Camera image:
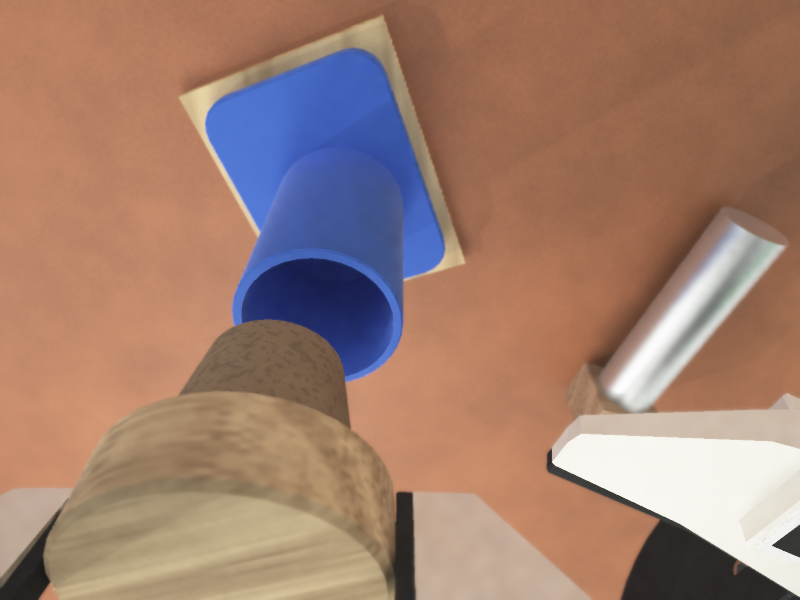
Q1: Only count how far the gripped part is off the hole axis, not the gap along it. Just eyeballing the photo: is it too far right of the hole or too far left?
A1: It's too far left.

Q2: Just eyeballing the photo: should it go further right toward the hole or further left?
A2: It should go further right.
